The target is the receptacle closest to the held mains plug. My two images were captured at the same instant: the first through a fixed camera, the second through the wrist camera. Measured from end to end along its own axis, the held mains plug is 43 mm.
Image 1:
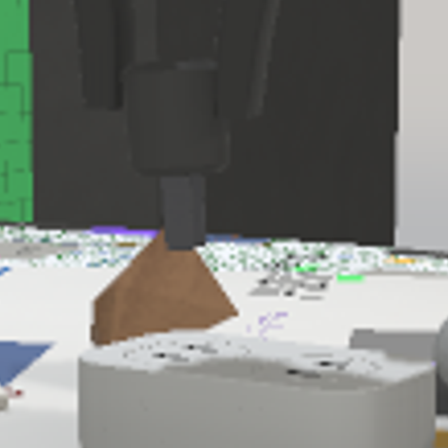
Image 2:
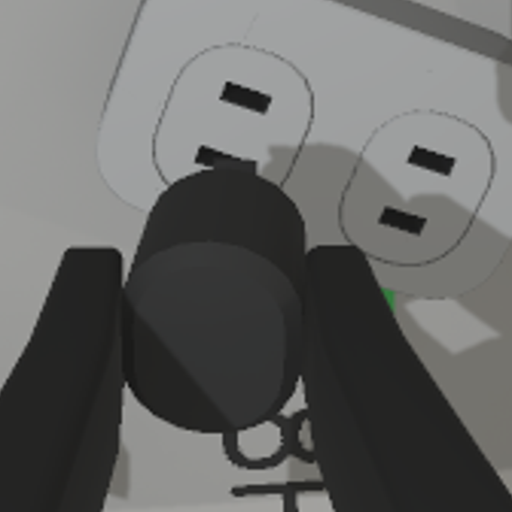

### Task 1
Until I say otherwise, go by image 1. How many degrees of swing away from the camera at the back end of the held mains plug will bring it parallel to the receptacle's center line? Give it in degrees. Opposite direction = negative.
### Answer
-3
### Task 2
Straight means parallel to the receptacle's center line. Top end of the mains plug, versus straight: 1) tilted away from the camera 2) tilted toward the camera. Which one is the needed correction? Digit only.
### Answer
2
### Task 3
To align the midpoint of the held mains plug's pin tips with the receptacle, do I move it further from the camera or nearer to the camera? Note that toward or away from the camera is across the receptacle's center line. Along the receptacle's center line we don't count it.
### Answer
Further
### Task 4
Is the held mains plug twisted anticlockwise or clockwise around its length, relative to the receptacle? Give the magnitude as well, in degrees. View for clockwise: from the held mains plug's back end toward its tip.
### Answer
20 deg anticlockwise
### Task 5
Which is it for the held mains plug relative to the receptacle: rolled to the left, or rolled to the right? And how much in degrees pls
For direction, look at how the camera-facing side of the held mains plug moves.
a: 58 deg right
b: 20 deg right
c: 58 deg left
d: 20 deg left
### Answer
b
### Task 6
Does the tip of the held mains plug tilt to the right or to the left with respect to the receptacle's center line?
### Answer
Right
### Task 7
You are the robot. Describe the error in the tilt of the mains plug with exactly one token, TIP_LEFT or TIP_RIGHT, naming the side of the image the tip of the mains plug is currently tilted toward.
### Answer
TIP_RIGHT
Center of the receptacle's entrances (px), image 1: (187, 352)
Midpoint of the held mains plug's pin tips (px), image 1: (187, 248)
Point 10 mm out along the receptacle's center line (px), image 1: (187, 310)
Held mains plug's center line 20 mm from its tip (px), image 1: (180, 161)
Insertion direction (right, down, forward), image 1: [-0.03, 0.98, 0.20]
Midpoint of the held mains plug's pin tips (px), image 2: (235, 201)
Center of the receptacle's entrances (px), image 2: (232, 130)
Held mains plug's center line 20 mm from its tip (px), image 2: (224, 262)
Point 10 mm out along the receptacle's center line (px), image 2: (233, 154)
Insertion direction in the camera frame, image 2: [0.03, -0.29, 0.96]
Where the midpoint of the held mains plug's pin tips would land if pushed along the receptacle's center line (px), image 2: (234, 135)
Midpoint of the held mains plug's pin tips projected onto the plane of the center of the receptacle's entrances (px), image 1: (187, 353)
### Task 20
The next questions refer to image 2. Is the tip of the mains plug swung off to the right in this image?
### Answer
Yes.
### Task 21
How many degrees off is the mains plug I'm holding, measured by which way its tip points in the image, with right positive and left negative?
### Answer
5°
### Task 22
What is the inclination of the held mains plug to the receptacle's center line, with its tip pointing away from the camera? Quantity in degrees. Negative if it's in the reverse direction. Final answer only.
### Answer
2
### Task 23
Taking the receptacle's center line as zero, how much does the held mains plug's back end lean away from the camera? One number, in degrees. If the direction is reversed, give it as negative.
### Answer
-2
